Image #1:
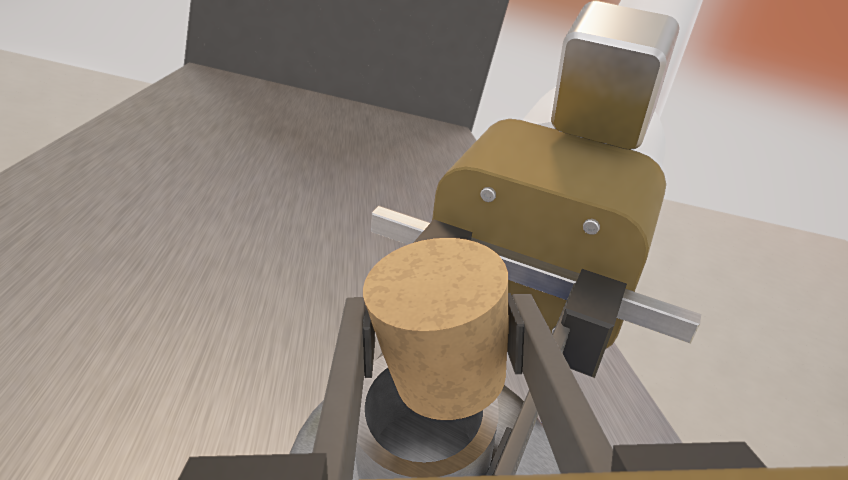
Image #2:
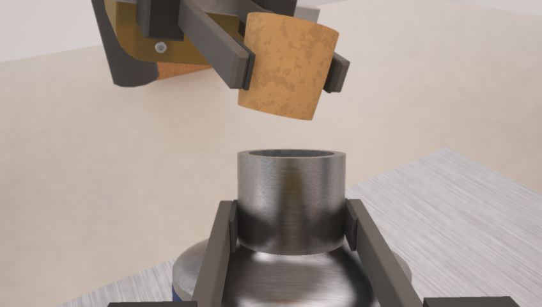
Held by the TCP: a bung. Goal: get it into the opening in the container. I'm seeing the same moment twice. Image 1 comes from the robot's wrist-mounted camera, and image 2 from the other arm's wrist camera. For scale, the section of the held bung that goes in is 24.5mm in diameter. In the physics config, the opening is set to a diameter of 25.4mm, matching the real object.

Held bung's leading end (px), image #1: x=450, y=375
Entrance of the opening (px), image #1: x=423, y=405
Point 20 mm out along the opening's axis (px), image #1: x=424, y=350
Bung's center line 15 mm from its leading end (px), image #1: x=441, y=320
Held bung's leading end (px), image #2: x=274, y=111
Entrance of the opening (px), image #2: x=291, y=152
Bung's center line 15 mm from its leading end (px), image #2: x=285, y=59
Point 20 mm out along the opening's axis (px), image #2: x=291, y=84
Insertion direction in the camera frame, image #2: [0.00, 1.00, 0.09]
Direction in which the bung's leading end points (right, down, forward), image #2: [-0.21, 0.96, 0.17]
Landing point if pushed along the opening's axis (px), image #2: x=274, y=153
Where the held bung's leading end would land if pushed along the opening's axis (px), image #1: x=448, y=407
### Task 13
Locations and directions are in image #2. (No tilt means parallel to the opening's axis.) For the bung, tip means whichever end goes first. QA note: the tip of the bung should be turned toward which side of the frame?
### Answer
Right
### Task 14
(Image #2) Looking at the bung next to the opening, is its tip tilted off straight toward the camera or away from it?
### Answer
Its tip is tilted off away from the camera.
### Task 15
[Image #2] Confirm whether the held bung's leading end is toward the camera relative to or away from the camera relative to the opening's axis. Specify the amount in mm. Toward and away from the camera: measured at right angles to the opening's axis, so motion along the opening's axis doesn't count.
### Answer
Toward, 2.1 mm
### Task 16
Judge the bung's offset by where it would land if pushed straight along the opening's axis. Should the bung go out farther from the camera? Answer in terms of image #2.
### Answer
Yes
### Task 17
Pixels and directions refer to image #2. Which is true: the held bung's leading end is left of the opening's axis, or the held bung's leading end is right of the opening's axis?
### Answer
Left
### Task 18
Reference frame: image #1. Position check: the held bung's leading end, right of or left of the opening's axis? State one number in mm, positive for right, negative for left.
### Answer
+5.3
